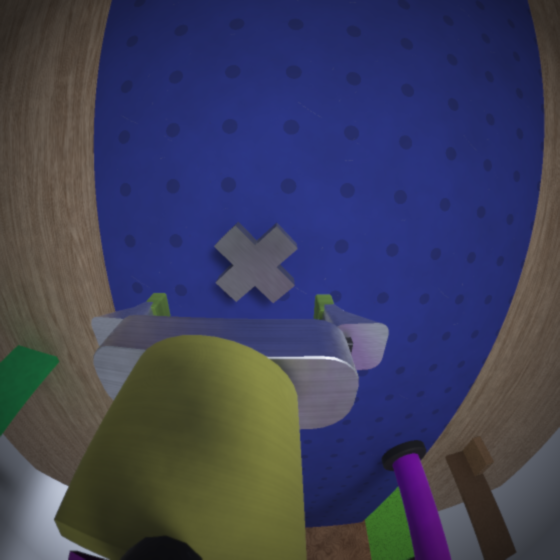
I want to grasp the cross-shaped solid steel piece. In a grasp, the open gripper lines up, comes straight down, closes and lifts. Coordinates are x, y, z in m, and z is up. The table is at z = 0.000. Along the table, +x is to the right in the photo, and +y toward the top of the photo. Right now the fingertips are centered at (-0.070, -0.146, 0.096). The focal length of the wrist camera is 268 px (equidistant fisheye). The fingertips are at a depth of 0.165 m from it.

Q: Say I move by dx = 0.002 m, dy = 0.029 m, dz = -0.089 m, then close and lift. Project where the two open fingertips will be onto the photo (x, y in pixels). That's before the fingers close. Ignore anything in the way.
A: (202, 229) and (306, 228)

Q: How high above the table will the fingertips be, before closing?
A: 0.007 m

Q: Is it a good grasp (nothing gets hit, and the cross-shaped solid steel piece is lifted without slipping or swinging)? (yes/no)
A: no

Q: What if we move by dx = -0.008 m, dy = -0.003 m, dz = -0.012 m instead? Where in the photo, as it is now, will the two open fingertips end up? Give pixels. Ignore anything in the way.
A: (165, 300) and (300, 302)

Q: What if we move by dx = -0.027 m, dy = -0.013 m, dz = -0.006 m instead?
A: (142, 315) and (271, 319)

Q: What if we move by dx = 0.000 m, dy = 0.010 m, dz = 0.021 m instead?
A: (153, 307) and (319, 310)

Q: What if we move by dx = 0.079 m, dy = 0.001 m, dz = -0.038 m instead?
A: (288, 280) and (404, 280)
